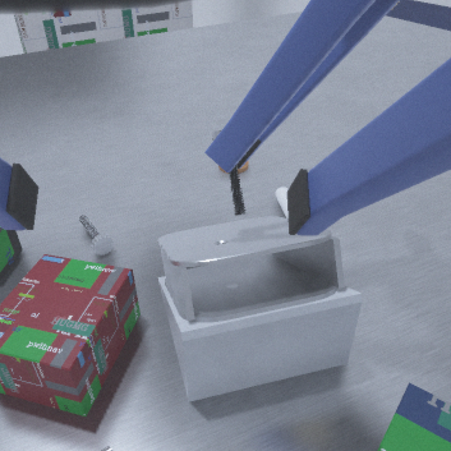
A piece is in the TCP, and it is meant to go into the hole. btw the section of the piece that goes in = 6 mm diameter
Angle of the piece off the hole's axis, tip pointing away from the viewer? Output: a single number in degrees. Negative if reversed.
0

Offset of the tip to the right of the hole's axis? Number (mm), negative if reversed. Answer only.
11.3

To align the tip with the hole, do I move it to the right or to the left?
Left

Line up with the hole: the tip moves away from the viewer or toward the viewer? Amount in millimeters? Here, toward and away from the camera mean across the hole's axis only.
Unclear from this view: probably between 11.0 mm toward and 4.0 mm away. A closer look or another angle would help.
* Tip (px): (240, 214)
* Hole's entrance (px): (221, 242)
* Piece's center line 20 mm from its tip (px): (233, 174)
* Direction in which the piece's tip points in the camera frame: [0.17, 0.98, 0.13]
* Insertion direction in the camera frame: [0.15, 0.98, 0.14]
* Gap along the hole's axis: 12.8 mm
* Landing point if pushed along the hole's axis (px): (244, 239)
